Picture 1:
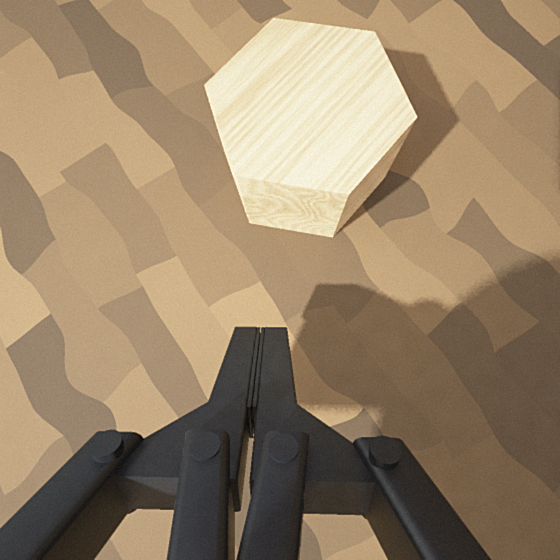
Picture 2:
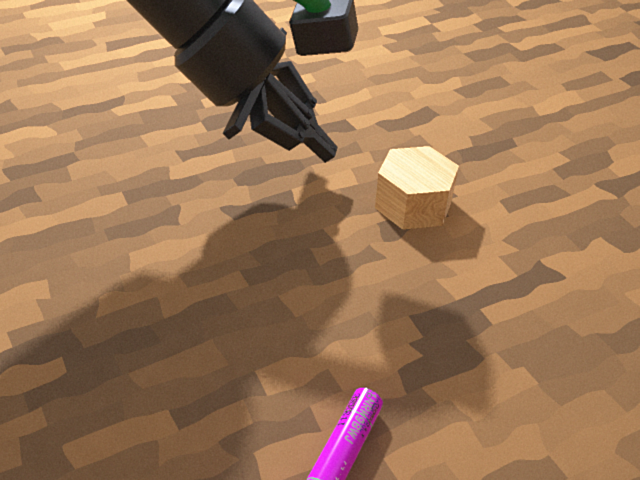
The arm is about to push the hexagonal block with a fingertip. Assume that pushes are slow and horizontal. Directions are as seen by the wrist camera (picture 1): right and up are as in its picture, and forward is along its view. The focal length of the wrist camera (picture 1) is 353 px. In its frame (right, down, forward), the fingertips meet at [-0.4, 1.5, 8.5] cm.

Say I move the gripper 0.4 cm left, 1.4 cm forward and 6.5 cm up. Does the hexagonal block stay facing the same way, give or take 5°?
No.

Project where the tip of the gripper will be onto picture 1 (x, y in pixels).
[248, 99]

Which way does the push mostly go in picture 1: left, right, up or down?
up
